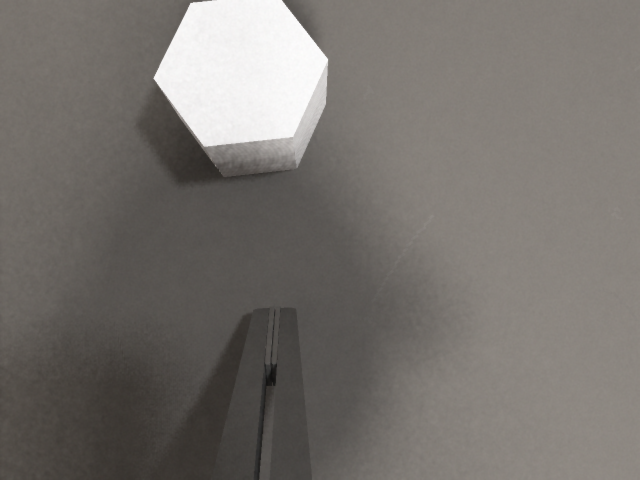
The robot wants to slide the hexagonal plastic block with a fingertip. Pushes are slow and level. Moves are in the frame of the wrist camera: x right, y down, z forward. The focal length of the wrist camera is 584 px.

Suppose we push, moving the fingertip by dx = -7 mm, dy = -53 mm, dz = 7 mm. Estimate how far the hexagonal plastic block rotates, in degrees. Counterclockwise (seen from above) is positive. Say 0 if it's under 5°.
0

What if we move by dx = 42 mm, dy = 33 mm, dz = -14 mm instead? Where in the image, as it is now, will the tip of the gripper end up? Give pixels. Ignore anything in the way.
(452, 467)

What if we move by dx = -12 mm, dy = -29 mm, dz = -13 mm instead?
(221, 197)
